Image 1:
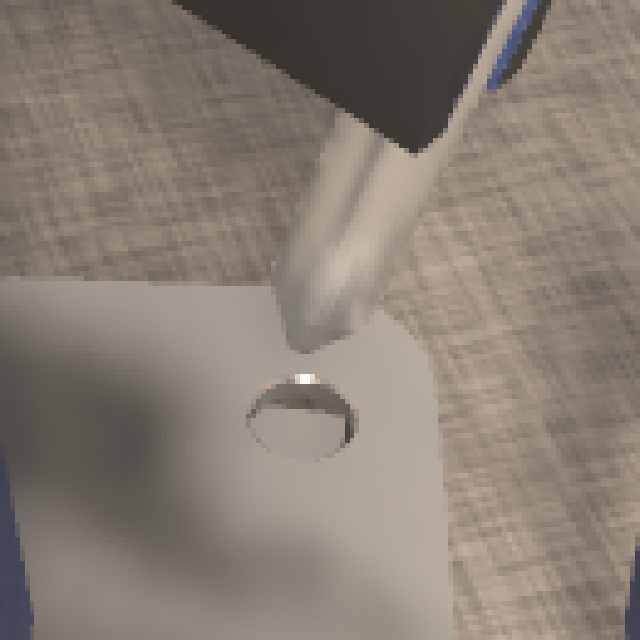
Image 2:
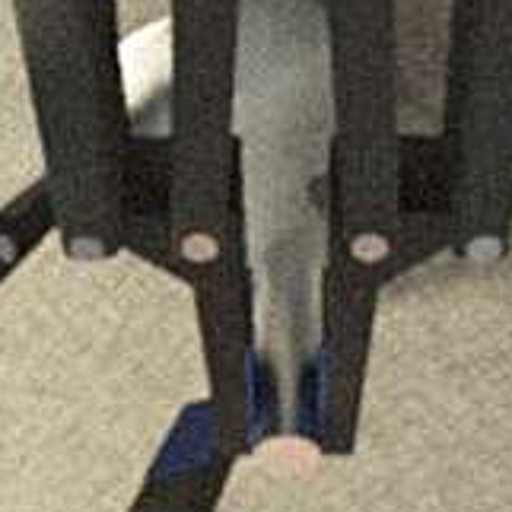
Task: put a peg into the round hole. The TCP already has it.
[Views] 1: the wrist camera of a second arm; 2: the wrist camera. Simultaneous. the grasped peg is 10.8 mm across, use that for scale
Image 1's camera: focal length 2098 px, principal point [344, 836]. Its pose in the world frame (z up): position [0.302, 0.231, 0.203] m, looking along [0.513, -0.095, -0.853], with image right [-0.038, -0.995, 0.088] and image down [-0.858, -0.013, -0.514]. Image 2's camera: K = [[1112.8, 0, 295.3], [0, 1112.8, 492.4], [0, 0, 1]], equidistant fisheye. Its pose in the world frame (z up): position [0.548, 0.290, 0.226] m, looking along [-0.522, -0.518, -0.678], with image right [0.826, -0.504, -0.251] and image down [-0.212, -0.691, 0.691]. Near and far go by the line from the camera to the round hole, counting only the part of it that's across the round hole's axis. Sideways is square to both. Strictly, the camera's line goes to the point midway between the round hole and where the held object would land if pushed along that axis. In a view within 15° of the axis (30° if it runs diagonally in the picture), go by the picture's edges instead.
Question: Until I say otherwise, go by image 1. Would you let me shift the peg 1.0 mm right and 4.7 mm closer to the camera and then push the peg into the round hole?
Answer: Not yet. That move goes the wrong way. Swing the peg's back end 15 degrees left and 9 degrees closer to the camera, pivoting on its leading end. Move the peg 1.0 mm right and 4.7 mm farther from the camera. Then slide it straight in.
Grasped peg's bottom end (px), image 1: [300, 343]
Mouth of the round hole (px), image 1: [302, 417]
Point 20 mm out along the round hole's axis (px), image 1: [317, 276]
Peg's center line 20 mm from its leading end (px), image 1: [375, 176]
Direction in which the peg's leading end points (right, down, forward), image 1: [-0.36, 0.59, 0.73]
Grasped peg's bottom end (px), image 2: [288, 238]
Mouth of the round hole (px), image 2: [330, 197]
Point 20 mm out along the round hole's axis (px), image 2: [306, 249]
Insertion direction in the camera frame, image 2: [0.25, -0.69, 0.68]
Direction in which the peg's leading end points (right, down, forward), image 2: [0.00, -0.83, 0.56]
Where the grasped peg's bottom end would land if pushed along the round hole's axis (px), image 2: [308, 199]
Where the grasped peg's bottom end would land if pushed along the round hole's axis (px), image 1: [289, 450]
